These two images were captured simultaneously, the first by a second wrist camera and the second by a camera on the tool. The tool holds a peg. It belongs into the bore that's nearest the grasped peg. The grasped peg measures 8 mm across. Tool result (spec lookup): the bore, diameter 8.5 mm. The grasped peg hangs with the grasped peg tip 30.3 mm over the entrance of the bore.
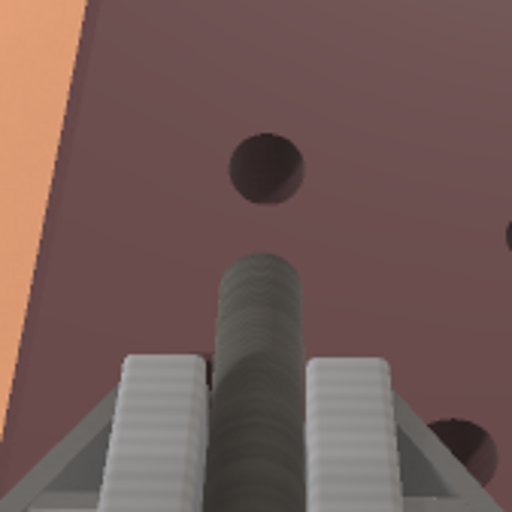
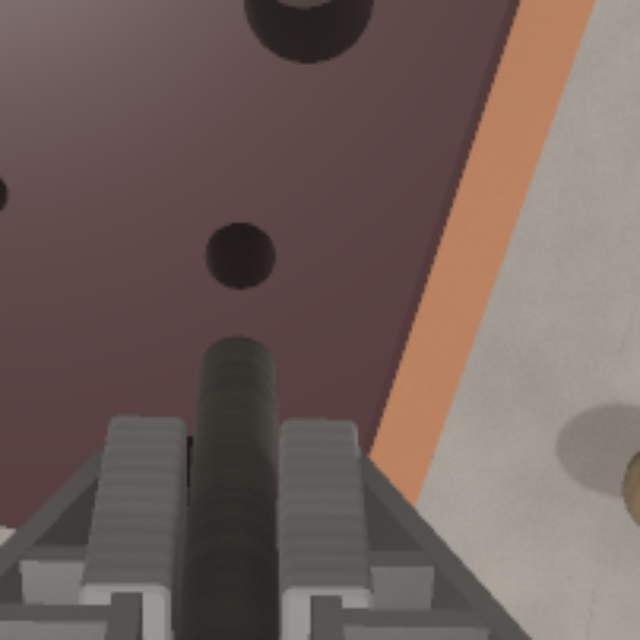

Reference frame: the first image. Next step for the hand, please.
It's lined up and straight, so slide it straight in.
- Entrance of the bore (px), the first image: (266, 169)
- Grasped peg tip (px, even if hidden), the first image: (261, 287)
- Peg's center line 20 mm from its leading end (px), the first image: (258, 387)
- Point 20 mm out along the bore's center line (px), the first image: (264, 243)
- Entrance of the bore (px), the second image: (240, 256)
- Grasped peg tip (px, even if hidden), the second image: (237, 368)
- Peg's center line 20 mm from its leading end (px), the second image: (234, 463)
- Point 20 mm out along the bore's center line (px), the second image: (237, 326)
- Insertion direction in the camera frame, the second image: [-0.01, -0.53, 0.85]
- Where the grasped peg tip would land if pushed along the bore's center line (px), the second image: (241, 256)
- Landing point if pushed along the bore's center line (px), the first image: (265, 169)
